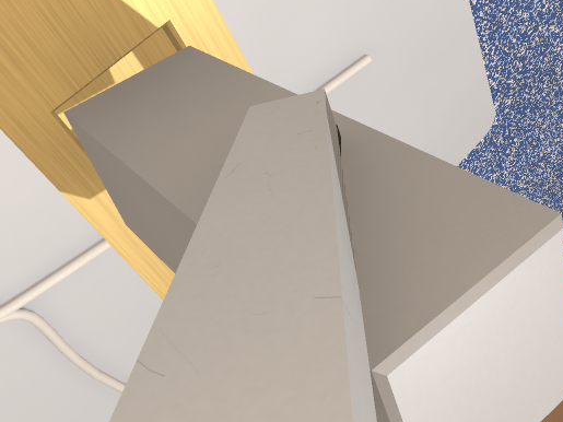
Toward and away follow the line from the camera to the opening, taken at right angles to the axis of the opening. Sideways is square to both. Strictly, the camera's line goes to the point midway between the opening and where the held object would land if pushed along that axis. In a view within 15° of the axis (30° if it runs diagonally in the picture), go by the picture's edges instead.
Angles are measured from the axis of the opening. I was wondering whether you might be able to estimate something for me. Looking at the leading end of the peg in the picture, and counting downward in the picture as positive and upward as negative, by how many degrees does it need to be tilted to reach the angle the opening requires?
-2°
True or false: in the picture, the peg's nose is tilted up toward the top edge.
False
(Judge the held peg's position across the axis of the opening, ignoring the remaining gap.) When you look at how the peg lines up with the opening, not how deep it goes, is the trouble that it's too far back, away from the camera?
No
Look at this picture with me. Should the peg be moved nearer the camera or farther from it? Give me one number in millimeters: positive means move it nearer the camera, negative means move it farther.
-2.5 mm
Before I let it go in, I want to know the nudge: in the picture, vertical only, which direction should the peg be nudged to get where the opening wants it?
Up
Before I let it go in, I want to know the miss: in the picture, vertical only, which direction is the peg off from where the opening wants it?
Down
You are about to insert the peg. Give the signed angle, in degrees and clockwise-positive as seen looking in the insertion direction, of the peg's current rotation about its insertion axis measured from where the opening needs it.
+11°
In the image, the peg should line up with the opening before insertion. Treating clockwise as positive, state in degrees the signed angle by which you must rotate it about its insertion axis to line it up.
-11°
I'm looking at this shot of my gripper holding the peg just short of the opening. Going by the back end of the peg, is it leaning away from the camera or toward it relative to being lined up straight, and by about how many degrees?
Toward the camera, 8°
